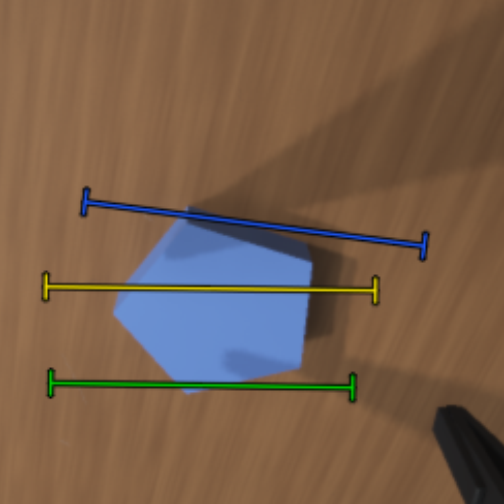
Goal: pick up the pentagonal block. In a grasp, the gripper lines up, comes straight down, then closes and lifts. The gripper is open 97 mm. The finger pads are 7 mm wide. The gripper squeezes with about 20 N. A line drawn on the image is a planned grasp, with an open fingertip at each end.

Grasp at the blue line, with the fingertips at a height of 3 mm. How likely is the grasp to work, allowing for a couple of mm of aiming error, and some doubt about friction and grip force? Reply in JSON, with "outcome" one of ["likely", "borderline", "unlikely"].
{"outcome": "unlikely"}
